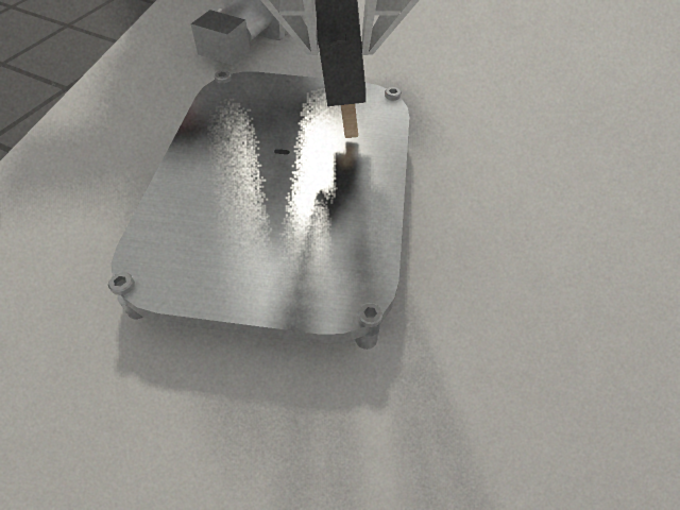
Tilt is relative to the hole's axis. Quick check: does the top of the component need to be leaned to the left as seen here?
No.
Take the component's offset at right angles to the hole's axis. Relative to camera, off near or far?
Far
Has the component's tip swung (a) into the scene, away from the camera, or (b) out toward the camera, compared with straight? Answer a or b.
b
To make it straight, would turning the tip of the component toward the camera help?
No
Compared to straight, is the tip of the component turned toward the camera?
Yes
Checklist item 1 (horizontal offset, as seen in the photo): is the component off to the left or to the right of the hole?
Right
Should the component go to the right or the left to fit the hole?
It should go to the left.
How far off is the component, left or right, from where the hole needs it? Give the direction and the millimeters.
19.1 mm right
